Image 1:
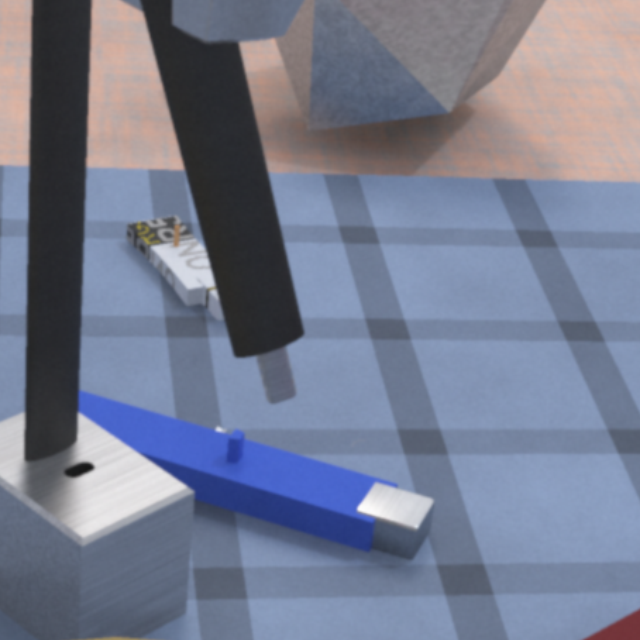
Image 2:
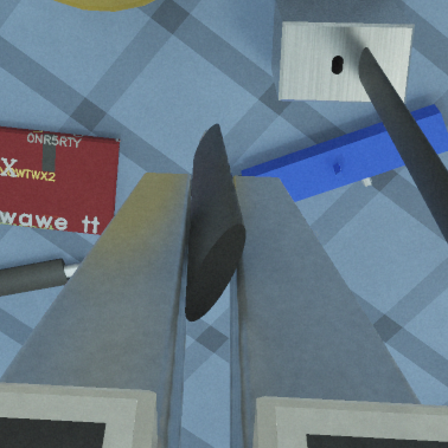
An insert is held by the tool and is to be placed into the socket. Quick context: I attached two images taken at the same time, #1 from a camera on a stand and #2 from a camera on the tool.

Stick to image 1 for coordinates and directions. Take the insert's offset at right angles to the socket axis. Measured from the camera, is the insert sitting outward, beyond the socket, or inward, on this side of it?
Inward
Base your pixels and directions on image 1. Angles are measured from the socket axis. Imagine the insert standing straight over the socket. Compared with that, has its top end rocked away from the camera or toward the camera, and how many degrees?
Toward the camera, 13 degrees.
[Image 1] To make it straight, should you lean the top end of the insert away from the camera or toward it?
away
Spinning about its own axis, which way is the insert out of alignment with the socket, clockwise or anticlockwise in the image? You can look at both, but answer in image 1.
It's out clockwise.
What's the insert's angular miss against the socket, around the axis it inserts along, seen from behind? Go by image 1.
28 degrees clockwise
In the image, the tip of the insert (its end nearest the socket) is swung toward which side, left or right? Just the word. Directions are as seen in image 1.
right
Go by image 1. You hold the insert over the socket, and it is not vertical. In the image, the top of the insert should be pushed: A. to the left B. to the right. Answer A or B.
B
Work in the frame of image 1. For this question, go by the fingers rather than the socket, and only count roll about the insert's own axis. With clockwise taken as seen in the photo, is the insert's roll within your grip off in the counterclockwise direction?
No
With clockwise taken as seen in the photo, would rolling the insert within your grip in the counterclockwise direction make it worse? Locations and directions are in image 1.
No
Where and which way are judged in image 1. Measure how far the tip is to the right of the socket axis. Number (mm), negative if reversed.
+25.0
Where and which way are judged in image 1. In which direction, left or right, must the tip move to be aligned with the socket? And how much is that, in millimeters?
25.0 mm left
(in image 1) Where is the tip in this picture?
(282, 396)
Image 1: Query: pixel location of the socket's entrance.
(79, 469)
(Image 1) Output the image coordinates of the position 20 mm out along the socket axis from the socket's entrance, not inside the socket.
(83, 341)
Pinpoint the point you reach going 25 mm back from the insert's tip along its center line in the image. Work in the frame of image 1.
(244, 242)
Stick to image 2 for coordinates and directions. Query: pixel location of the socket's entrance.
(337, 65)
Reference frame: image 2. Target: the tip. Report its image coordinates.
(206, 138)
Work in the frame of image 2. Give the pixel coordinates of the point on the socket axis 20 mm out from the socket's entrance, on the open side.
(354, 101)
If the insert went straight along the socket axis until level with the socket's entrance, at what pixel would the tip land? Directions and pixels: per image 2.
(207, 91)
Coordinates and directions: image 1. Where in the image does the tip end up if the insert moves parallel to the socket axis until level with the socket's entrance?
(267, 552)
